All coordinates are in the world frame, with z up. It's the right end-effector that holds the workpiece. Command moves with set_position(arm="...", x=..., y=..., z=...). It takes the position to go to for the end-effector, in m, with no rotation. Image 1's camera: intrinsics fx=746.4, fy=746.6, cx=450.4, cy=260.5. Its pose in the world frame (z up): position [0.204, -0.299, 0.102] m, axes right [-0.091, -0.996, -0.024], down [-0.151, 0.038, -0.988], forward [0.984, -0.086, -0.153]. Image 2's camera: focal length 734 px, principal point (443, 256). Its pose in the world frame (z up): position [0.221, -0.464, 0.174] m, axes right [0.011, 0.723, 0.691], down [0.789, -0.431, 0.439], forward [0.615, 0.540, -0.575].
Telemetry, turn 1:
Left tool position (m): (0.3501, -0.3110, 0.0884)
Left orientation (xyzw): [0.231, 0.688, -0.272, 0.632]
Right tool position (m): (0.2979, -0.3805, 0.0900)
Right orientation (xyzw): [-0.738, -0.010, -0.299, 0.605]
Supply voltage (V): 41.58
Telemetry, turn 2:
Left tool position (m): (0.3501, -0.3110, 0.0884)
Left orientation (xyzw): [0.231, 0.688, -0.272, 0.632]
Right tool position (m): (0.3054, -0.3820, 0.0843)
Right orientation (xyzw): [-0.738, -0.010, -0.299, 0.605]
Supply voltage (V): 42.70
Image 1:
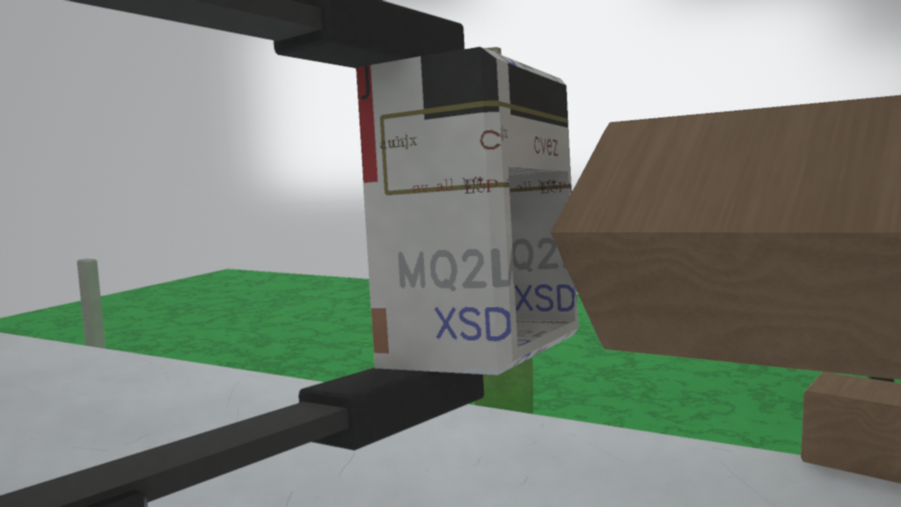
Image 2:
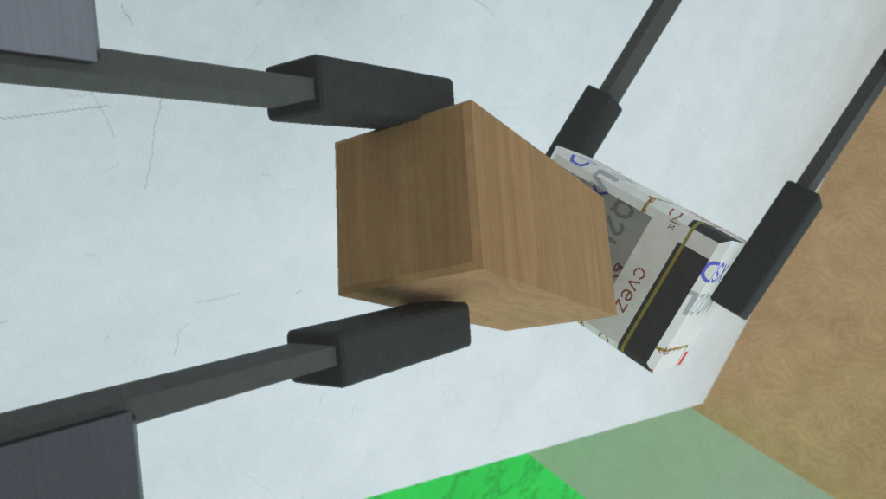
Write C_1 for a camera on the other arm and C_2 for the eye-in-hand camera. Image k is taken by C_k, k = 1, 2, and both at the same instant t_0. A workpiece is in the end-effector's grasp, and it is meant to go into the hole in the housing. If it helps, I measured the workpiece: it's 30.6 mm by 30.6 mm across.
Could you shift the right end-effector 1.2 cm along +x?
set_position(arm="right", x=0.3174, y=-0.3820, z=0.0843)
